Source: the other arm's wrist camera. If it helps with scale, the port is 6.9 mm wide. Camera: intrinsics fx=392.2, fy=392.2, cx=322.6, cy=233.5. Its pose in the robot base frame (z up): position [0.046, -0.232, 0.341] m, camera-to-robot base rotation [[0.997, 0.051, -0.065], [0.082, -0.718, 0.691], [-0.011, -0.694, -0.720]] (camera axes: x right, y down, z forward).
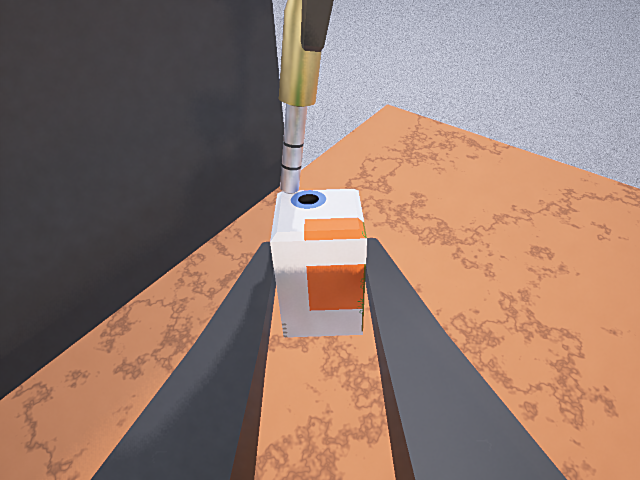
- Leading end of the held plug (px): [289, 190]
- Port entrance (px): [308, 199]
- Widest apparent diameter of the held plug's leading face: 13 px
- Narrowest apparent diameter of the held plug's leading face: 6 px
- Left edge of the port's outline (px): [297, 200]
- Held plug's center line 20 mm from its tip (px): [294, 133]
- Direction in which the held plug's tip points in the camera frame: [-0.13, 0.82, 0.56]
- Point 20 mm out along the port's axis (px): [304, 140]
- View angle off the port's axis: 59°
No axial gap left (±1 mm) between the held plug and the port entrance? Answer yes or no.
Yes
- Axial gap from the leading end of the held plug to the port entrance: 0.5 mm
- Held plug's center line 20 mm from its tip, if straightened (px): [283, 133]
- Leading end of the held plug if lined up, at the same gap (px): [308, 197]
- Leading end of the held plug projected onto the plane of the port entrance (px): [289, 192]
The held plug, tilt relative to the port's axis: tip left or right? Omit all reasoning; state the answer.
Left
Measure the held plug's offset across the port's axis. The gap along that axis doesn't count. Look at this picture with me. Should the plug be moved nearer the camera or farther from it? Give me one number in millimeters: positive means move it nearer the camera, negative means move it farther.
+5.6 mm
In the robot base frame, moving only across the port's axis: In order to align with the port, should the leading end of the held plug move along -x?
No
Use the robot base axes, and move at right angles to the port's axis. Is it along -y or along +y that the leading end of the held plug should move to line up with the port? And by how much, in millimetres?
4.4 mm -y
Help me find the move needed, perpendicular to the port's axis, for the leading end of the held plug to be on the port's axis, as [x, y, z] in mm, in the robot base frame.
[7.0, -4.4, 1.0]
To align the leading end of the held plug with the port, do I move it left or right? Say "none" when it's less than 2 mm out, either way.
Right
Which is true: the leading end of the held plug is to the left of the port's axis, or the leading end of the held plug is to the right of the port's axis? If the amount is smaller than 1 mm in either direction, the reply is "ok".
Left
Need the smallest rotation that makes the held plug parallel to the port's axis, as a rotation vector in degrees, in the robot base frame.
[2, -9, 2]
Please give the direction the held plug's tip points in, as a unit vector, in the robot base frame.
[-0.12, -0.21, -0.97]
